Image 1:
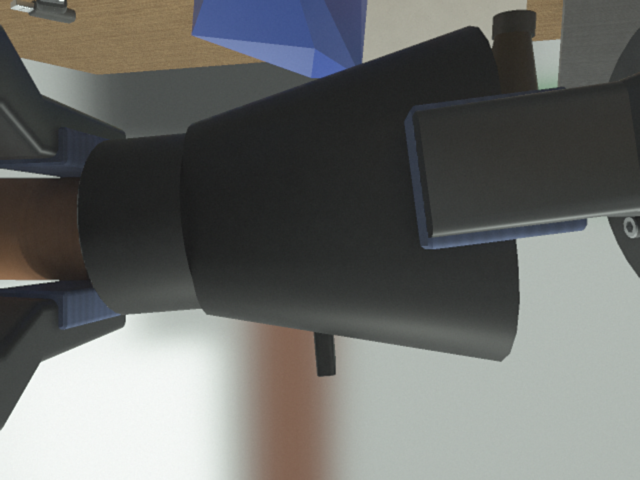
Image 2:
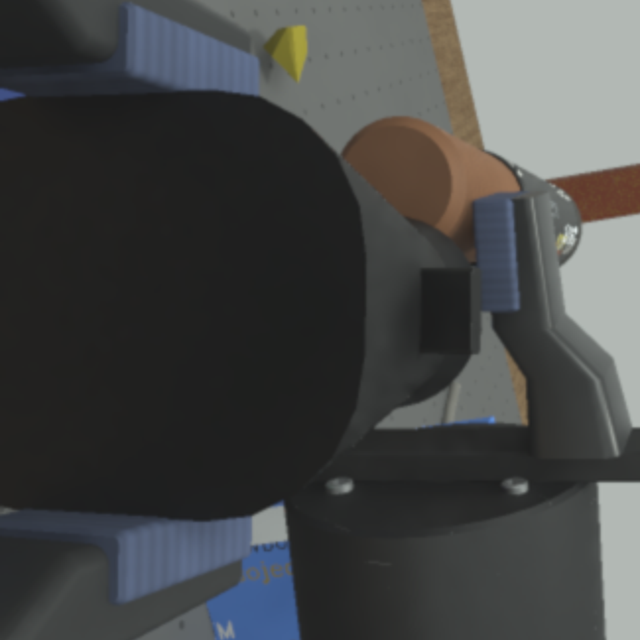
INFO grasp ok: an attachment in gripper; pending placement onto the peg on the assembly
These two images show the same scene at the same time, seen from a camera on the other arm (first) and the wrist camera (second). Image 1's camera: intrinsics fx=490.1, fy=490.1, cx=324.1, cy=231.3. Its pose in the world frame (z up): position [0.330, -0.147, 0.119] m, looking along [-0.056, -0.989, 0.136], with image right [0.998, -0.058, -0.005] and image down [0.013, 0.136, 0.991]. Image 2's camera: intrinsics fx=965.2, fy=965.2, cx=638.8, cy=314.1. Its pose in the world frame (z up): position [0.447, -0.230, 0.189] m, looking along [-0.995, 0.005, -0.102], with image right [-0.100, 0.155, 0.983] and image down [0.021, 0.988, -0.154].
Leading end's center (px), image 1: [122, 227]
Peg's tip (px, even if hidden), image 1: [154, 228]
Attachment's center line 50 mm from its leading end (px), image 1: [385, 205]
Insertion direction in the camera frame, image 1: [-1.00, 0.00, 0.06]
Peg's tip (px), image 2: [395, 184]
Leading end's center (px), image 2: [391, 311]
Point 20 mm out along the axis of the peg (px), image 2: [347, 169]
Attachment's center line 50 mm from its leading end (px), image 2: [205, 306]
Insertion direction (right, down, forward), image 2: [0.11, -0.02, 0.99]
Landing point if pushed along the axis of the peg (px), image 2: [397, 311]
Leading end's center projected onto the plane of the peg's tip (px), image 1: [106, 227]
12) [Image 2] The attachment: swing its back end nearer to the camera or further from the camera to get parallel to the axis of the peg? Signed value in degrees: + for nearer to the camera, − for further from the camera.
5
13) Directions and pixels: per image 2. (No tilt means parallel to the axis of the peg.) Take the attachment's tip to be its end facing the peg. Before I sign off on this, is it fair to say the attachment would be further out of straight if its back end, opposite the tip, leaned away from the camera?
Yes
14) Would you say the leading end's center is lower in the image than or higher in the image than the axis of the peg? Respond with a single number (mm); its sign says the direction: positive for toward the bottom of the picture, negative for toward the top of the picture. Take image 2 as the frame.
21.9
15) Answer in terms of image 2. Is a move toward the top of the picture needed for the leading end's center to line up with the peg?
Yes
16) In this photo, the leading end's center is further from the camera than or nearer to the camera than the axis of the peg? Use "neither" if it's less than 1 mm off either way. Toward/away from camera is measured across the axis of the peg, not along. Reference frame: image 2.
Nearer
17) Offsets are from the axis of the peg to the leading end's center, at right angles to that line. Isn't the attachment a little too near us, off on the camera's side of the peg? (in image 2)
Yes
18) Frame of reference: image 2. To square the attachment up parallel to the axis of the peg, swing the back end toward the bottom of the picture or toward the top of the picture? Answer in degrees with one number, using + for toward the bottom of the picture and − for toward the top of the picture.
1
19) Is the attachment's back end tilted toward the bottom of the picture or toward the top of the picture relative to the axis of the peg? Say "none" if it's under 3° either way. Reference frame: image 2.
none
